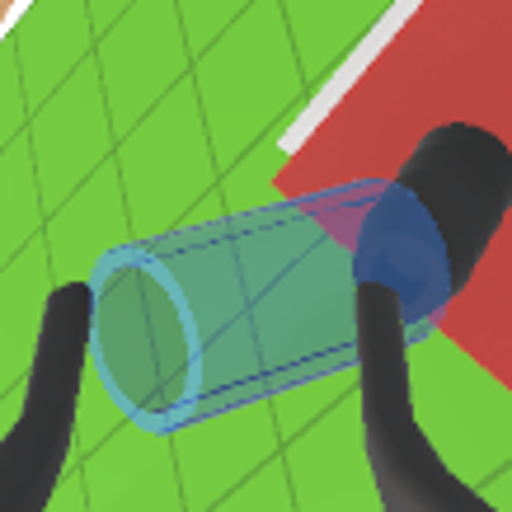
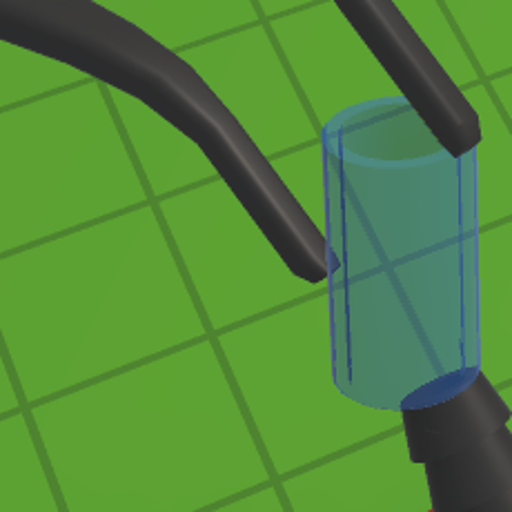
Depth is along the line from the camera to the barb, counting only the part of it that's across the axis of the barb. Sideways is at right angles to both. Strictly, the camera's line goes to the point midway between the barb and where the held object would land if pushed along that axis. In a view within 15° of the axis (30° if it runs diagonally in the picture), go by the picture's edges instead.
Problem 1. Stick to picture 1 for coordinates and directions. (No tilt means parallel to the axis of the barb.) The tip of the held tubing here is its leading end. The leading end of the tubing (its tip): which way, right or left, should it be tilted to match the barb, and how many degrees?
Left, 27°
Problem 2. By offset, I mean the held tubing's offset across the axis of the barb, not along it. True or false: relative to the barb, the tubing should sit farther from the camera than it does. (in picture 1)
True
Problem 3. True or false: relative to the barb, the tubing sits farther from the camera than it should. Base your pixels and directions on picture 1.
False
